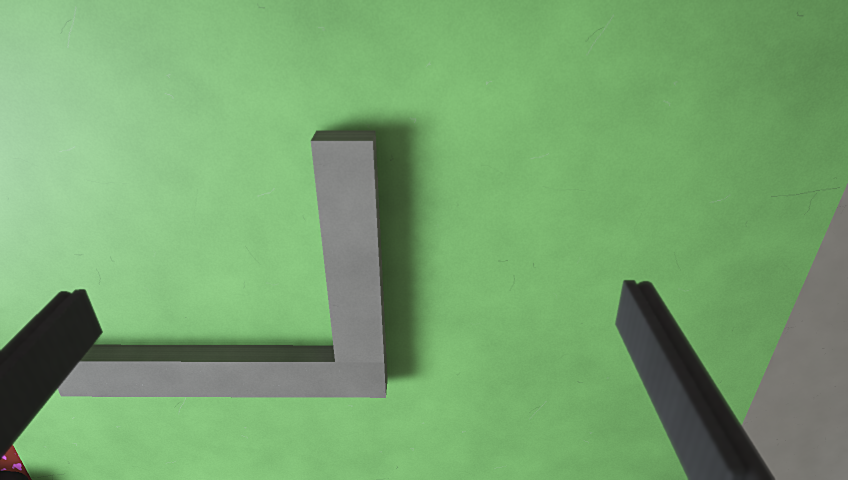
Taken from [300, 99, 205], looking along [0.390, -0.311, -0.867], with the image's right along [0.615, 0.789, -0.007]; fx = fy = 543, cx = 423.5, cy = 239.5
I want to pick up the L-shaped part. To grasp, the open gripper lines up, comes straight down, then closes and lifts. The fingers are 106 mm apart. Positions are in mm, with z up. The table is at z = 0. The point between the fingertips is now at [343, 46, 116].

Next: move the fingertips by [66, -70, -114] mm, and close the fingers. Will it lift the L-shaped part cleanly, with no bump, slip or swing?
Yes

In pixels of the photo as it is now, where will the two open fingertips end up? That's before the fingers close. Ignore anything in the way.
[253, 325] and [477, 321]

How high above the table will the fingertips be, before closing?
3 mm
